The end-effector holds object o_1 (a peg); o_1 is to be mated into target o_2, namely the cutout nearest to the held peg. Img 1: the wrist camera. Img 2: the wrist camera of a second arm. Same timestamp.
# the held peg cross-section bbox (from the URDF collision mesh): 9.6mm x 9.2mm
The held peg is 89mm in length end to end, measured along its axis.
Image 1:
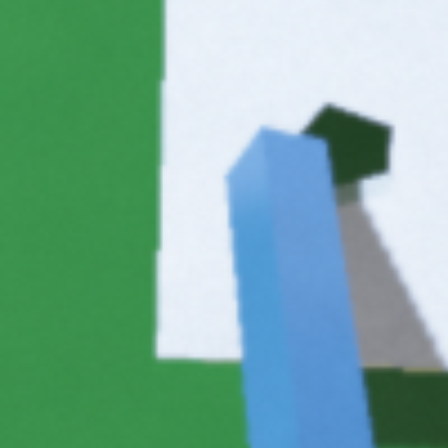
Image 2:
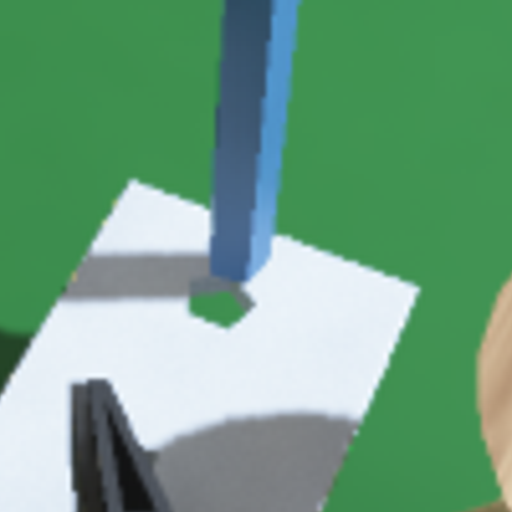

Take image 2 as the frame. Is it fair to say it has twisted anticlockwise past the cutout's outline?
Yes

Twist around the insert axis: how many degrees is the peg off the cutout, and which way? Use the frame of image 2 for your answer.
5°, counterclockwise

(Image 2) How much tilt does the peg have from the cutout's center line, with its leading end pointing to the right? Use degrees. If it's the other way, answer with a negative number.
5

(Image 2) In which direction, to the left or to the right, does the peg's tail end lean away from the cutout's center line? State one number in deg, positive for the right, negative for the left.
-5

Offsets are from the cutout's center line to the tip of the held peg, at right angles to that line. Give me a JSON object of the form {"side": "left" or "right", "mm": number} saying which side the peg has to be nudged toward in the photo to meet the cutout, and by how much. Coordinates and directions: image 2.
{"side": "left", "mm": 1}

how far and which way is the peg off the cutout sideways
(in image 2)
1 mm right

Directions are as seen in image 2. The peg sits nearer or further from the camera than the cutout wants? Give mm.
Further, 5 mm.

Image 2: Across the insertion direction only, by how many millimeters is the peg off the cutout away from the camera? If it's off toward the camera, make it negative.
+5 mm

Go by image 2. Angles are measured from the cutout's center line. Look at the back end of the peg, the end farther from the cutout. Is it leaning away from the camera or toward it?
Toward it

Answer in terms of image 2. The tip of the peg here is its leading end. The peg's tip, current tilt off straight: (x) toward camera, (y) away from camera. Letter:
y
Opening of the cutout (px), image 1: (342, 157)
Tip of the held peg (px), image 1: (280, 172)
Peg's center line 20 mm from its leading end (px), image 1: (295, 286)
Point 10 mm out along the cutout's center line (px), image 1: (343, 204)
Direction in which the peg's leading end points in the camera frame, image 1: [-0.09, -0.59, 0.80]
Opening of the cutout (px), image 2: (219, 300)
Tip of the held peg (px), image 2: (236, 258)
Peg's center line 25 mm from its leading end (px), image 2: (245, 147)
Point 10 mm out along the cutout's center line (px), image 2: (228, 257)
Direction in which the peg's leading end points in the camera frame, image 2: [0.07, 0.57, 0.82]
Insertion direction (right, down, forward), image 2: [-0.02, 0.59, 0.80]
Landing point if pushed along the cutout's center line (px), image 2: (232, 274)
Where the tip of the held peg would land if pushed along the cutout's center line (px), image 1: (281, 155)
